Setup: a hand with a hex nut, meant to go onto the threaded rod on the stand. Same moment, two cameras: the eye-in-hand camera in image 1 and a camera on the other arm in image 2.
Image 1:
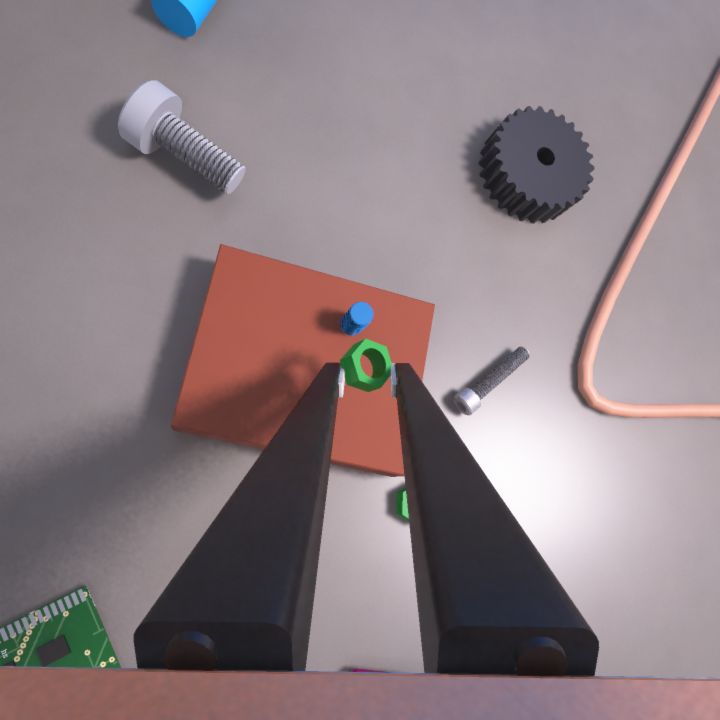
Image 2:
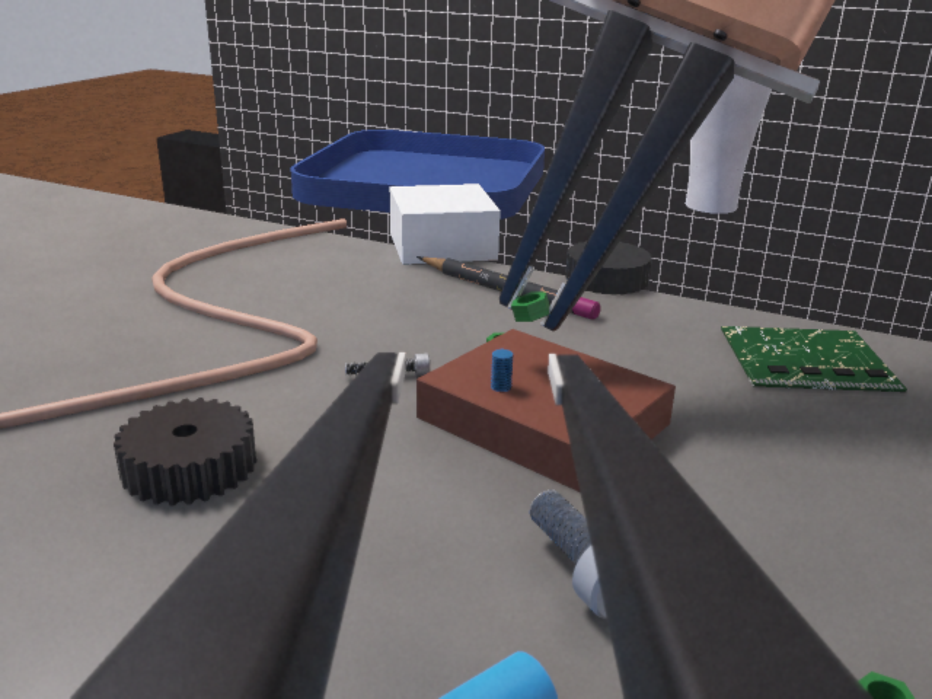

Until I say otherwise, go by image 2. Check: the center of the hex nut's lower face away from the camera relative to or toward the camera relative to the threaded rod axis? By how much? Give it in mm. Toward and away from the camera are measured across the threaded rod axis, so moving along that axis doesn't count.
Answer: 16.8 mm away

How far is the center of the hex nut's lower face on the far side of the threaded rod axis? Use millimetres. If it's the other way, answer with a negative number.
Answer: +16.8

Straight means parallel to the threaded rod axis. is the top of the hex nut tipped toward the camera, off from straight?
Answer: no

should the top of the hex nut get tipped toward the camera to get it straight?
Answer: yes

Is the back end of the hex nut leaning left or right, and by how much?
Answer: Left, 18°

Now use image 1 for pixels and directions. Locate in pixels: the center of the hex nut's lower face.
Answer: (360,368)

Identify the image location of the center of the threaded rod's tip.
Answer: (362,313)

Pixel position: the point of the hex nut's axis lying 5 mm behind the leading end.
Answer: (369,364)

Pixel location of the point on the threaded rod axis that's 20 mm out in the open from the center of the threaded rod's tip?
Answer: (380,293)

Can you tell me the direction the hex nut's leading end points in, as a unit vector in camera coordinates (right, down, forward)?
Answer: [-0.55, 0.23, 0.81]

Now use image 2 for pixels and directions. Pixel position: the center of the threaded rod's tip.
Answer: (502,353)

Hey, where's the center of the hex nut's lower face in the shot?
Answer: (533,315)

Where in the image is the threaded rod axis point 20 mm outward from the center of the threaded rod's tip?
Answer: (505,302)

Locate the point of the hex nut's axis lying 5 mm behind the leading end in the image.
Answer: (529,303)

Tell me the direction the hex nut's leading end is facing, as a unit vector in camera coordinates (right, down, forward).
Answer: [0.28, 0.90, 0.34]

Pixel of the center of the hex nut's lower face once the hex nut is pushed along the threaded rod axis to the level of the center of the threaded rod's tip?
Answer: (531,335)

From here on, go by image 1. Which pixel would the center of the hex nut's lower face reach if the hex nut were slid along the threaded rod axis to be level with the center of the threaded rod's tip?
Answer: (353,373)
